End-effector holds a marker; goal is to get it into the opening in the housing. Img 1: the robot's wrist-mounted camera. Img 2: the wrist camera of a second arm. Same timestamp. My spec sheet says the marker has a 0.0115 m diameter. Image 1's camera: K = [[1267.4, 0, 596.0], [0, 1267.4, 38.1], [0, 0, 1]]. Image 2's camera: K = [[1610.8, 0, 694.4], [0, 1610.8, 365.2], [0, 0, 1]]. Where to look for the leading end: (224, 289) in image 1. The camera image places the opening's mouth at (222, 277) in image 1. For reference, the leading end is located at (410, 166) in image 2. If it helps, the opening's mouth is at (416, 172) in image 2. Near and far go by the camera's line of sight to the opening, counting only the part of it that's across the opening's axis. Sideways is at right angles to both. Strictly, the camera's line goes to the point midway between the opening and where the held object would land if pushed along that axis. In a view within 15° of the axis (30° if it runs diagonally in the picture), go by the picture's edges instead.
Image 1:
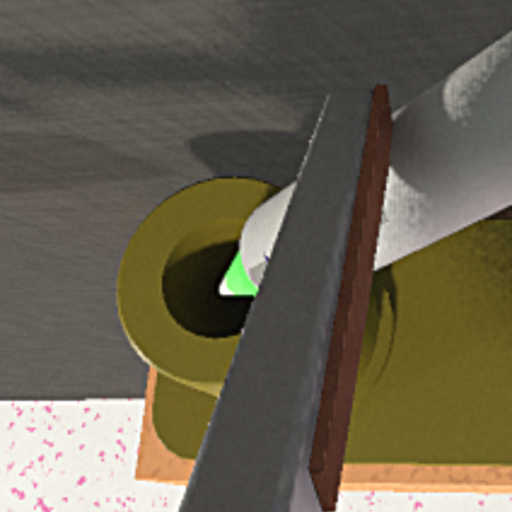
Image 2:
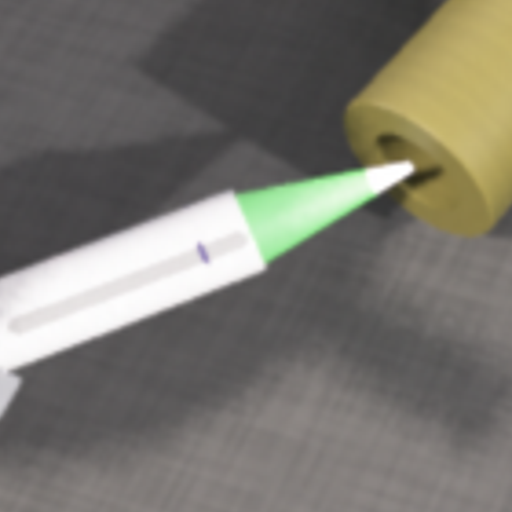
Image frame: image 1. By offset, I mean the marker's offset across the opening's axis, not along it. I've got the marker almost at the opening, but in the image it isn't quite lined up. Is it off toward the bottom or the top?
bottom

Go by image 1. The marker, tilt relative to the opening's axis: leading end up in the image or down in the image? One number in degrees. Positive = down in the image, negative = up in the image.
2

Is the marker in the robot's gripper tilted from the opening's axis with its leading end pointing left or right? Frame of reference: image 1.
left

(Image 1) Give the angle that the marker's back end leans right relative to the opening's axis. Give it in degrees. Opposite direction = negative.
32

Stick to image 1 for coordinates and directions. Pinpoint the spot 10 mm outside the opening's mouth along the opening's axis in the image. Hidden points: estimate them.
(199, 260)

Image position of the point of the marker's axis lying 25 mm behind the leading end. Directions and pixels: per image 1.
(299, 245)

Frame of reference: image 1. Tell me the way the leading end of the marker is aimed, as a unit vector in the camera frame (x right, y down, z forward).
[-0.54, 0.34, 0.77]

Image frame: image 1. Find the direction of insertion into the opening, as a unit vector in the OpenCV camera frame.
[-0.01, 0.37, 0.93]

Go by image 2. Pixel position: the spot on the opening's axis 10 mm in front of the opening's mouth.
(372, 222)

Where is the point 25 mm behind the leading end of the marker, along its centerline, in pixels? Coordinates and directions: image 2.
(237, 234)

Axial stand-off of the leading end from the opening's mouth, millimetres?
0 mm

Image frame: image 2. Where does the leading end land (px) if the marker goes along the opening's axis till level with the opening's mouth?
(412, 164)

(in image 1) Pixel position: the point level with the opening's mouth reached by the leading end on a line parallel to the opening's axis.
(225, 290)

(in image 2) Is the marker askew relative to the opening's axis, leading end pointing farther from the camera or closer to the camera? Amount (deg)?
19° closer
